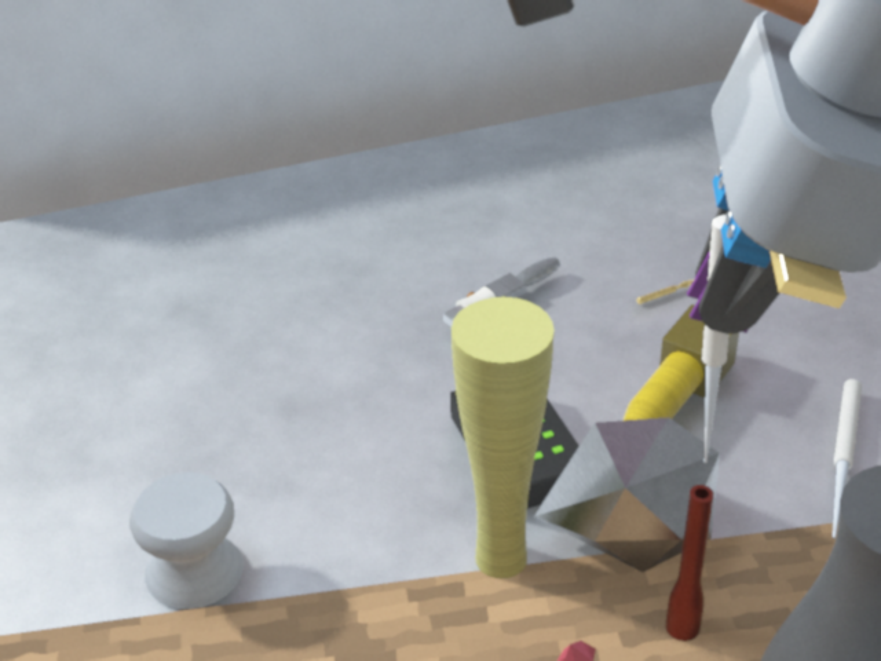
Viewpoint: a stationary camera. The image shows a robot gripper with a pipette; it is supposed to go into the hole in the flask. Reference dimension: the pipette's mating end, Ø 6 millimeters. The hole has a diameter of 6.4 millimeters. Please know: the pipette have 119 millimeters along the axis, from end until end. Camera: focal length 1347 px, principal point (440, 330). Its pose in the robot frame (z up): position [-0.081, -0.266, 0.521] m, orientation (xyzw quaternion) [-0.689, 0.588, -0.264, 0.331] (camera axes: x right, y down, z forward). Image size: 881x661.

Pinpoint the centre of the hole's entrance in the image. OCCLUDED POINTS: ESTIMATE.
(701, 493)

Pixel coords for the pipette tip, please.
(705, 461)

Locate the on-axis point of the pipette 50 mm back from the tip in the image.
(713, 367)

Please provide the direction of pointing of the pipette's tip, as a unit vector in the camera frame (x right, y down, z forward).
[0.05, 0.82, 0.58]

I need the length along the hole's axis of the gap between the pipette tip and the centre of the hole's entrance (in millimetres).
17 mm

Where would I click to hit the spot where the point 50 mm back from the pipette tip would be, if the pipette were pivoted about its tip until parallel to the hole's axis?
(718, 373)

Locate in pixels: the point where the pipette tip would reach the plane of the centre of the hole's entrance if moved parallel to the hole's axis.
(701, 489)

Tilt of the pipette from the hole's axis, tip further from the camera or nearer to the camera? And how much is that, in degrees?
nearer, 4°

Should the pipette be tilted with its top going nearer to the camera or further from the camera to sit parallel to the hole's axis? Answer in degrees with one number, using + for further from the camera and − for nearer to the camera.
-4

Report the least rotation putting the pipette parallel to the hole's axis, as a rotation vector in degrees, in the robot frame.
[2, -4, 0]

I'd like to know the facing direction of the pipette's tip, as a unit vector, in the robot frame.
[-0.07, -0.04, -1.00]

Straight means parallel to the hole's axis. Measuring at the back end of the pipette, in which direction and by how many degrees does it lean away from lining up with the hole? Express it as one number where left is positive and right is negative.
+3°

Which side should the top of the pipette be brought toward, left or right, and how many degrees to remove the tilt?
Right, 3°

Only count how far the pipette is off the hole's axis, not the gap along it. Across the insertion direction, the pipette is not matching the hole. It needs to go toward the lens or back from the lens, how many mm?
Toward the lens, 2 mm.

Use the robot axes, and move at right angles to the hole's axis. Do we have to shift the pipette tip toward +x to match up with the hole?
no

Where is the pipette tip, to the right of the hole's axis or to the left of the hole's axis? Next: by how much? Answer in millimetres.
0 mm

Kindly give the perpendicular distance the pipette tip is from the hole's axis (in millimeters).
2 mm
